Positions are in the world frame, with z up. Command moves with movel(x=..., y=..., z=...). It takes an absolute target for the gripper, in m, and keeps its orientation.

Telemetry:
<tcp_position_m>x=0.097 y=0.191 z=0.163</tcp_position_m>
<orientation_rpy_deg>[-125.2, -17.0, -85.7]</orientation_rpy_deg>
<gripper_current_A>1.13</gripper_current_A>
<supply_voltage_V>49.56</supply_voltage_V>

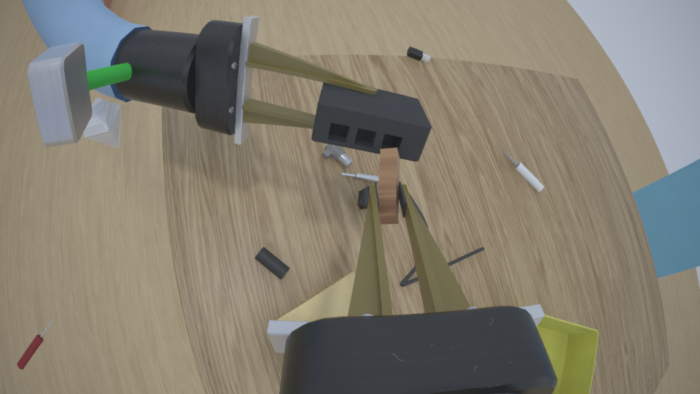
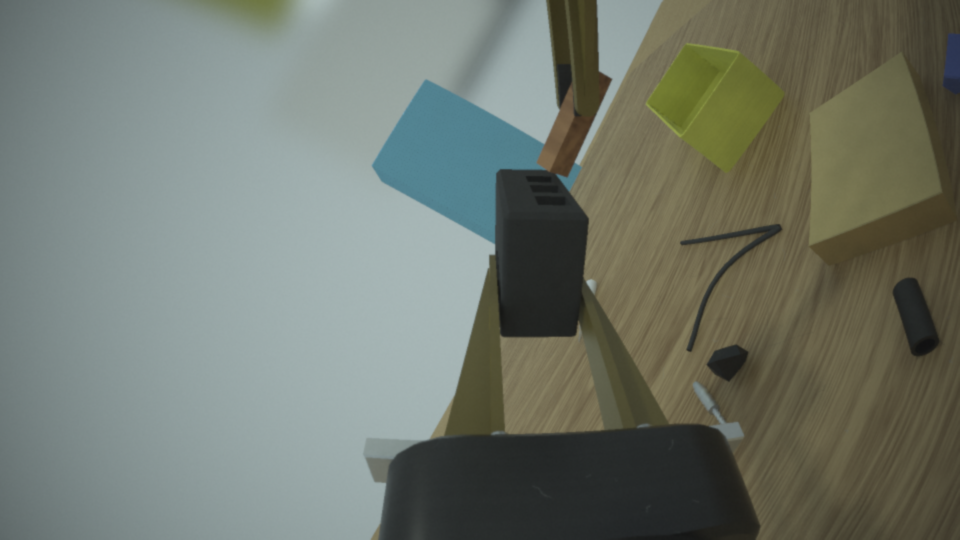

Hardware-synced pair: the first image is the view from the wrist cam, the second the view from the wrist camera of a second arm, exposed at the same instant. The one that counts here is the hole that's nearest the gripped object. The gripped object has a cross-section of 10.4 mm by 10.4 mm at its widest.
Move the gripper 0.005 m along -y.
movel(x=0.097, y=0.186, z=0.163)
